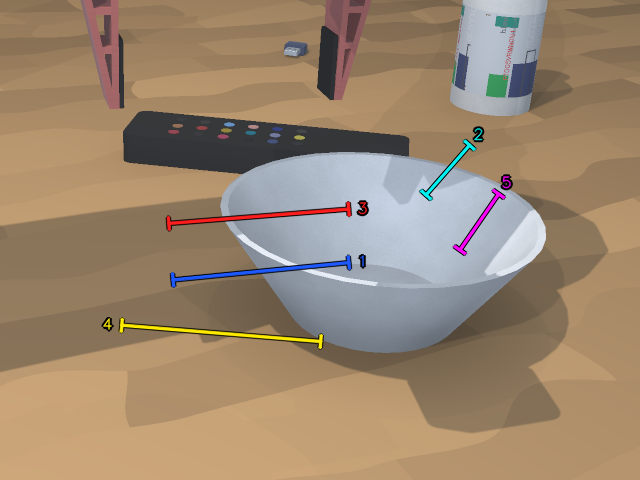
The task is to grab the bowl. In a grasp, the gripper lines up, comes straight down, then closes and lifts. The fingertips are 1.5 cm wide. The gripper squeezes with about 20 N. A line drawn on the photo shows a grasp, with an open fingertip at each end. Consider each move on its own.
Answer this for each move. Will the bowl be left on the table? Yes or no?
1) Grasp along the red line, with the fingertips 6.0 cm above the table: Yes
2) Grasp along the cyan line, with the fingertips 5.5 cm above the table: Yes
